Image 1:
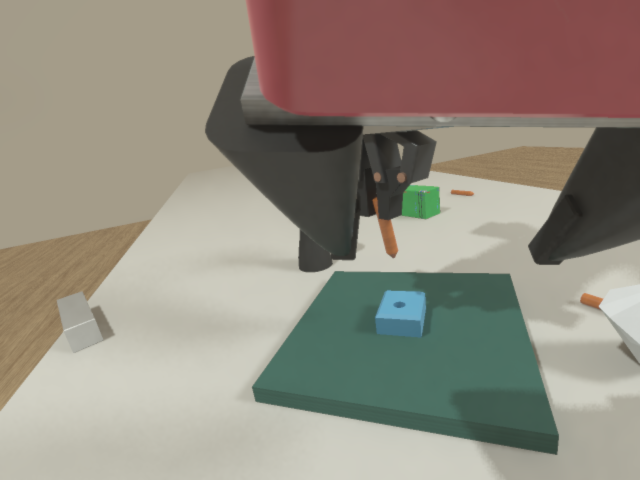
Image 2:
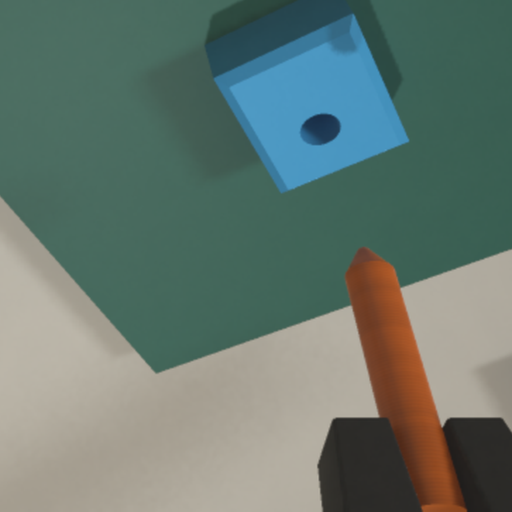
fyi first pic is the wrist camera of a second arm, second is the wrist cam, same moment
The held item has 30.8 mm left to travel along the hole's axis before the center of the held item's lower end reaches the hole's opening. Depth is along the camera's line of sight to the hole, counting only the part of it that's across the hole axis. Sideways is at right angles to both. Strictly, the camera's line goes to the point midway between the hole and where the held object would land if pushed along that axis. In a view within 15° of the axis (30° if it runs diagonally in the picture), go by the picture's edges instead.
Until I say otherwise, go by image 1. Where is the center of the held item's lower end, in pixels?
(393, 257)
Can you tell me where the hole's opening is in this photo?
(399, 304)
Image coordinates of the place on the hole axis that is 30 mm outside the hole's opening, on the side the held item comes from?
(395, 259)
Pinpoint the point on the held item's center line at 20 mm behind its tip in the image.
(386, 227)
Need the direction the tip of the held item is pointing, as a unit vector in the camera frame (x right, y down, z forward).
[0.29, 0.88, 0.37]
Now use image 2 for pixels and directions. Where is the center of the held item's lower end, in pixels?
(362, 250)
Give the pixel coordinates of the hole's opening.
(320, 129)
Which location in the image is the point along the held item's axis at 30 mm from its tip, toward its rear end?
(417, 448)
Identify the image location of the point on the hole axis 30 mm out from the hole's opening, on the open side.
(371, 248)
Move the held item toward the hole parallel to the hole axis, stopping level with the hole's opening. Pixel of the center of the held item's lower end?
(312, 127)
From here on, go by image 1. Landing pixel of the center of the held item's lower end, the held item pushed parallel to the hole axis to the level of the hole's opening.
(397, 303)
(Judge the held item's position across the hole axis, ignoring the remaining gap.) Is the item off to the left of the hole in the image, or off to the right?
It's off to the left.
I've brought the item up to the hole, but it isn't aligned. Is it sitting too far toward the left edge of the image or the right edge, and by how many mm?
The left edge, 0.9 mm
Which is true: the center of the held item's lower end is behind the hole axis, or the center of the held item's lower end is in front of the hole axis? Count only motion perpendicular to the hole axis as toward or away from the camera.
Behind
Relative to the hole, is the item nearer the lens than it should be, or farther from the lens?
Farther
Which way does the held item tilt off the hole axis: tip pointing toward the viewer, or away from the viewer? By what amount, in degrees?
Away, 5.7°
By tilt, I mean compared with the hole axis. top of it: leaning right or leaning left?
left
